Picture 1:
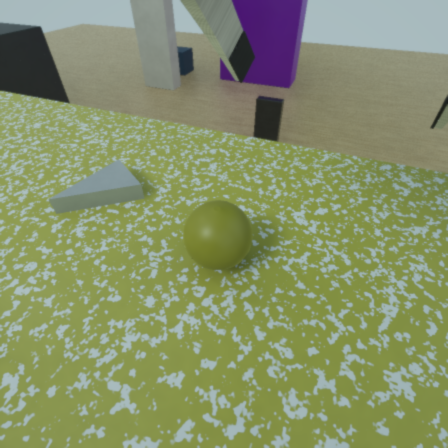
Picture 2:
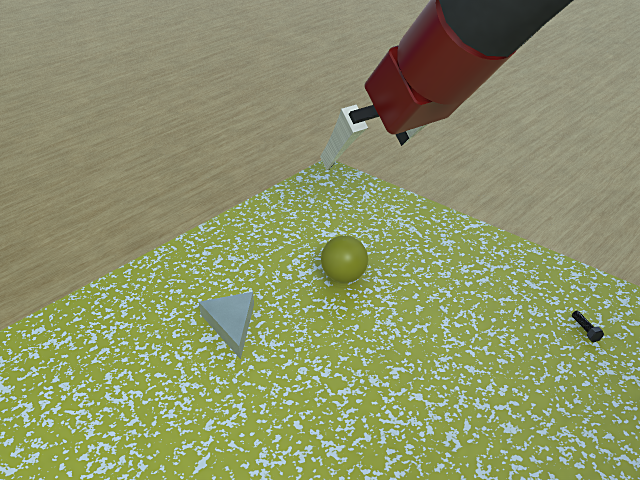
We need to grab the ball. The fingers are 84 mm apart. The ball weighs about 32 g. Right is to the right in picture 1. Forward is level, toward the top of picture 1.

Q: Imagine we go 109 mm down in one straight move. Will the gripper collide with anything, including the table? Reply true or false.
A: true
